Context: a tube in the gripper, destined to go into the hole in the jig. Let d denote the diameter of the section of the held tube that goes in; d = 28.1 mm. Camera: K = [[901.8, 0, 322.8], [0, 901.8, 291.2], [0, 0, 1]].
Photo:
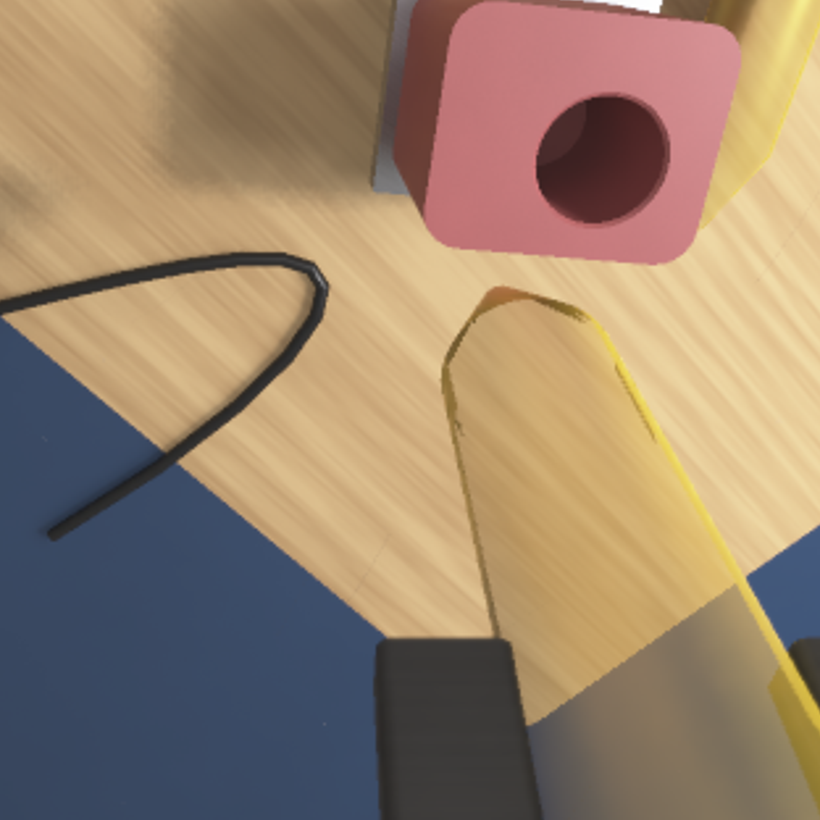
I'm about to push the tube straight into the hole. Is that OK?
Not yet. Tilt the tube's back end 2.6° to the right and 5.6° toward the top of the picture, pivoting on its tip. Shift the tube 29.9 mm to the right and 17.3 mm toward the top of the picture. Then slide it straight in.
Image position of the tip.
[500, 302]
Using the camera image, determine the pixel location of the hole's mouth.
[601, 162]
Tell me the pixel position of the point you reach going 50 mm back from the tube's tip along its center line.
[564, 472]
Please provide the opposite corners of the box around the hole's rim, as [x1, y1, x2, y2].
[536, 96, 665, 224]
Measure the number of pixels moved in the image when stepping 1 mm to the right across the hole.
4.5
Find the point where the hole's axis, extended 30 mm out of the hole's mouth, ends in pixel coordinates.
[654, 199]
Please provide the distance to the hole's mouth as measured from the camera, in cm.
21.0 cm
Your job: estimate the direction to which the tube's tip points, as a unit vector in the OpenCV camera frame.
[0.00, -0.46, 0.89]
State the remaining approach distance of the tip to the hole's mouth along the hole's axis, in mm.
38.0 mm
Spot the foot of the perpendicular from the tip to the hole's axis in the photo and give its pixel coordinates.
[671, 211]
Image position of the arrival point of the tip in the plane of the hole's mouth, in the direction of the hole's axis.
[462, 238]
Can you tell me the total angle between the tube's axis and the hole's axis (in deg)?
6.2°
